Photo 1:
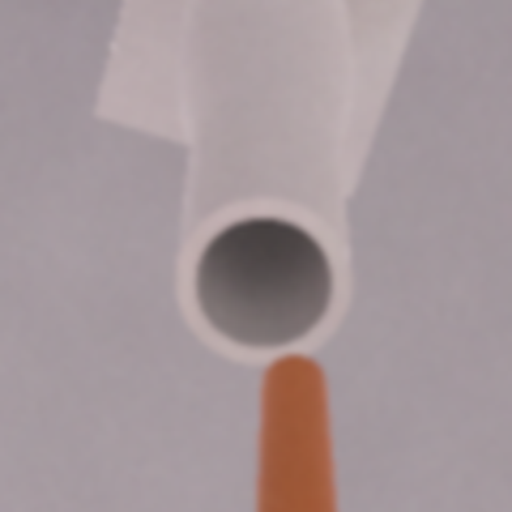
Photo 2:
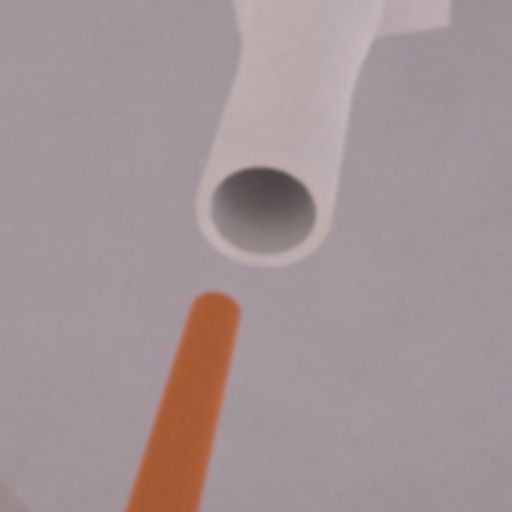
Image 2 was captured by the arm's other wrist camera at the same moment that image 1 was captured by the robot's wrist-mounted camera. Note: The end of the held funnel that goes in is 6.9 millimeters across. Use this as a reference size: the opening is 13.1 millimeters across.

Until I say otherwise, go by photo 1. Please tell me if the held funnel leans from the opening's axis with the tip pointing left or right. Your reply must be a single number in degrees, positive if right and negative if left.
0
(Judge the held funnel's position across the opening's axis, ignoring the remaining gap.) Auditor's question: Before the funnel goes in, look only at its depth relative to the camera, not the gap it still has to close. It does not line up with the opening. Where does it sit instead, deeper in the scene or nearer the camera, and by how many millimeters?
Nearer the camera, 0.7 mm
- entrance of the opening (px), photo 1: (263, 284)
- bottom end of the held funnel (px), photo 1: (294, 384)
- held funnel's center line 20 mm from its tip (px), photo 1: (296, 501)
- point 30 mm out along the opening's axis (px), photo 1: (262, 429)
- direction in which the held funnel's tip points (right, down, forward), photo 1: [-0.01, -0.59, 0.80]
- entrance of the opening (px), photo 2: (262, 212)
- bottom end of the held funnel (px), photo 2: (215, 312)
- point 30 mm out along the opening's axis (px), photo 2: (224, 367)
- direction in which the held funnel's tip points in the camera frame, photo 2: [0.28, -0.62, 0.73]
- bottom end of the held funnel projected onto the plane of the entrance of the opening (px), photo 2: (246, 198)
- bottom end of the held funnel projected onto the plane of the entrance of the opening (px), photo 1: (291, 276)
